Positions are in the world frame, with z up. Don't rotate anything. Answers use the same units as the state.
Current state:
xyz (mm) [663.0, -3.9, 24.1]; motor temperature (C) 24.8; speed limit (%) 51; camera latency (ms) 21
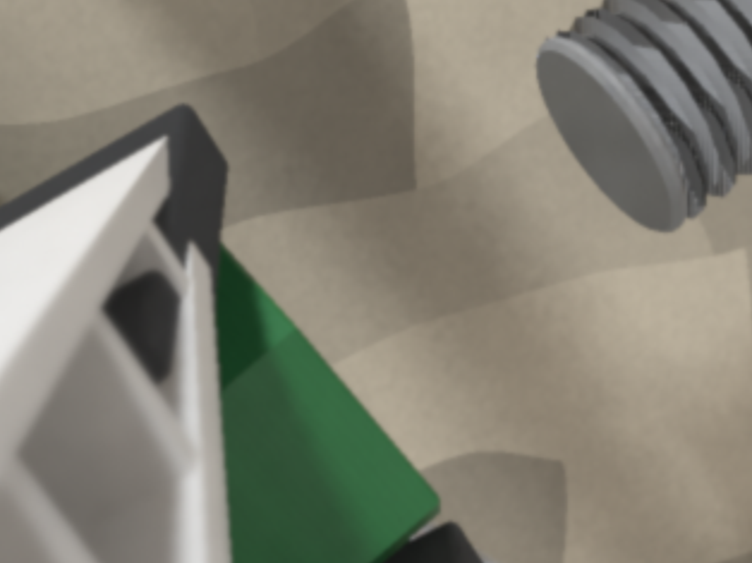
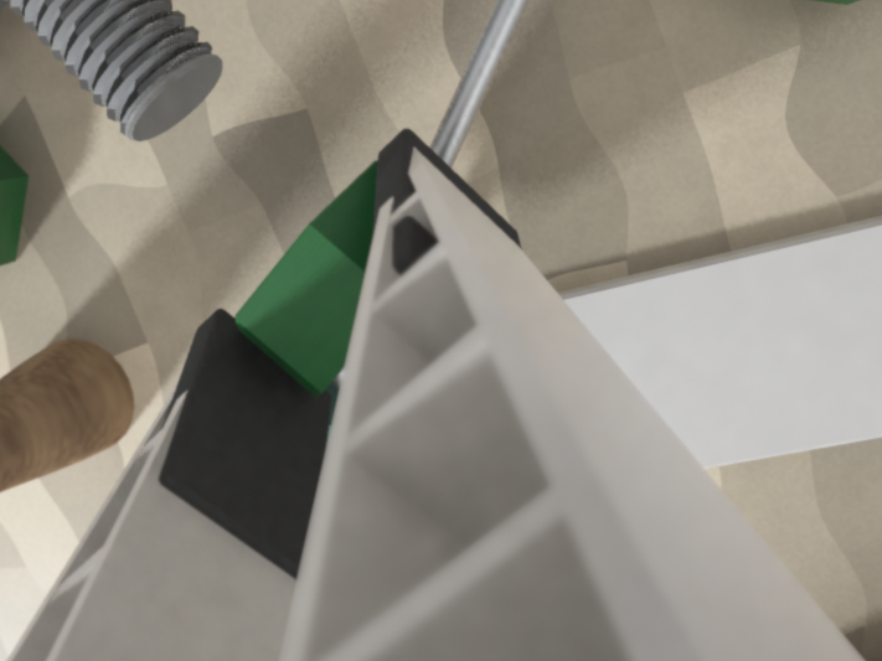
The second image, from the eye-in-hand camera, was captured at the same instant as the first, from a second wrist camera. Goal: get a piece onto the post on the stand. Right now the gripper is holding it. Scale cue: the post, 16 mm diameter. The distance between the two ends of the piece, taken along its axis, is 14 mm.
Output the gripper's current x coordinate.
663.0
